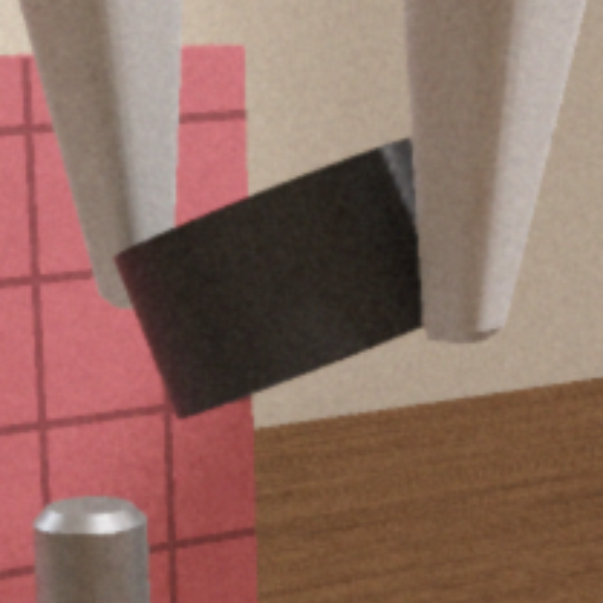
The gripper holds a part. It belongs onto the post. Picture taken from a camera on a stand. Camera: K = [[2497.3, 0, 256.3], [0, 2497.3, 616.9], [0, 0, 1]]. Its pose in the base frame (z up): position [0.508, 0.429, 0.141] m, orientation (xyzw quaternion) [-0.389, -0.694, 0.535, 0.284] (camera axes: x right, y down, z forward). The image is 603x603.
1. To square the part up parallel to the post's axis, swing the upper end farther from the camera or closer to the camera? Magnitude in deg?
9.0° closer
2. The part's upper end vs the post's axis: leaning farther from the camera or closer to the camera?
Farther
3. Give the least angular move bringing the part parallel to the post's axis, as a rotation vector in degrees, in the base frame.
[-21, -4, 0]
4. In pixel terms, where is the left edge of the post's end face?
(47, 507)
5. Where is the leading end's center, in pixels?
(328, 360)
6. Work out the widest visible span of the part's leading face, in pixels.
326
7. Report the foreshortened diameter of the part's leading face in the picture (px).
9
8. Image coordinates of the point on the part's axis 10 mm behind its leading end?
(292, 267)
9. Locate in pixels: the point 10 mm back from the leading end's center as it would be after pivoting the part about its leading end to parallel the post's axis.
(327, 261)
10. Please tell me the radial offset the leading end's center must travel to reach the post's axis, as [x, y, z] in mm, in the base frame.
[34.4, -5.2, 0.0]
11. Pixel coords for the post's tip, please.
(89, 505)
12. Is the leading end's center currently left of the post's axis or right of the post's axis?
Right
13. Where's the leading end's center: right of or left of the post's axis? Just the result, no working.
Right
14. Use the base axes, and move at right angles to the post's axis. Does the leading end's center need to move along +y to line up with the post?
No
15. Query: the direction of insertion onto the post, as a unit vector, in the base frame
[0.00, 0.00, -1.00]
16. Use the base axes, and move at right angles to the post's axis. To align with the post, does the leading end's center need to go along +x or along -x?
+x
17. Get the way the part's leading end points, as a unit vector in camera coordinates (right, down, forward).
[0.37, 0.92, 0.11]
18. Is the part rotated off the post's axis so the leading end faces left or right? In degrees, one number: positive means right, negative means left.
19.9
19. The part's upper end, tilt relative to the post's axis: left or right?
Left
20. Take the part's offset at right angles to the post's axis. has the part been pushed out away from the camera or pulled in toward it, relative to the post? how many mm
pushed out away from the camera, 25.7 mm
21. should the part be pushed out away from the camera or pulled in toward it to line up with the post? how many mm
pulled in toward the camera, 25.7 mm
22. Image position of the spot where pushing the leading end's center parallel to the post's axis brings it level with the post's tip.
(330, 443)
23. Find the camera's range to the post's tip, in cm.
22.9 cm
